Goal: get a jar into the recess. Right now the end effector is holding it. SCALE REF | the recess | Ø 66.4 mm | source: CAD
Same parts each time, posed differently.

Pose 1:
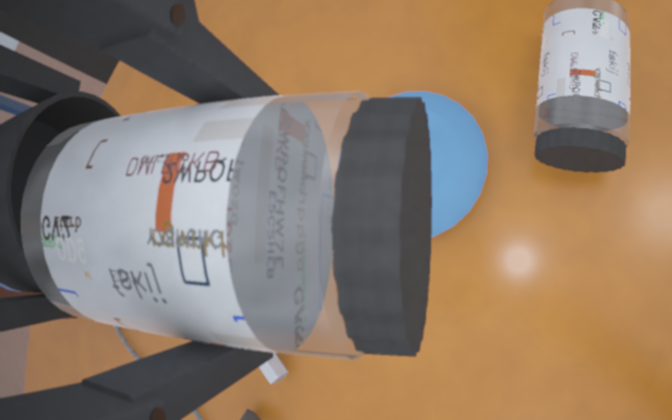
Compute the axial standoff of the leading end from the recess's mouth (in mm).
3.7 mm

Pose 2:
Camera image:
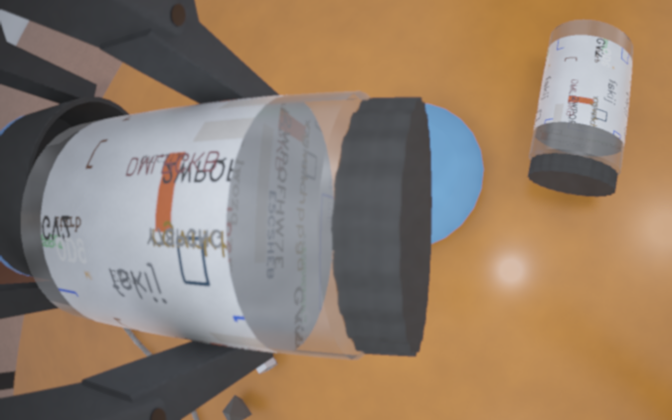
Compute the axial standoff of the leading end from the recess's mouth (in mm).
10.3 mm

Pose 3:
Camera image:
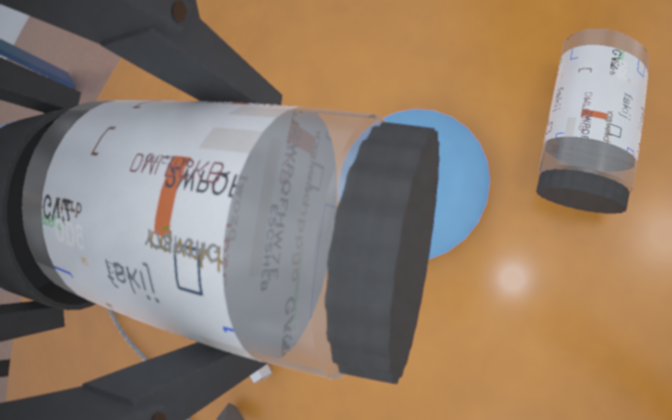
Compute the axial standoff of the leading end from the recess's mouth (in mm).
7.4 mm

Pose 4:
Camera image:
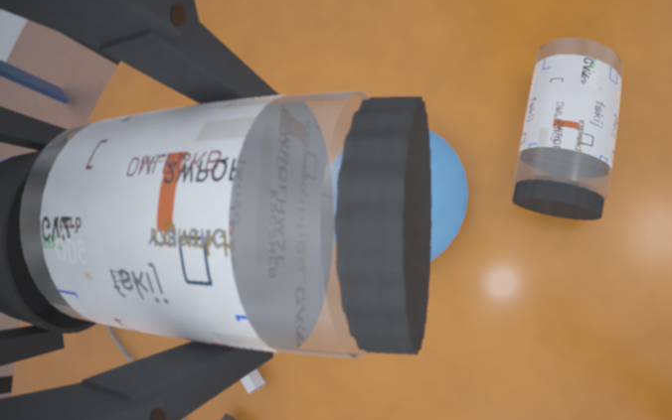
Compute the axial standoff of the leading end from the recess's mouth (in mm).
20.5 mm
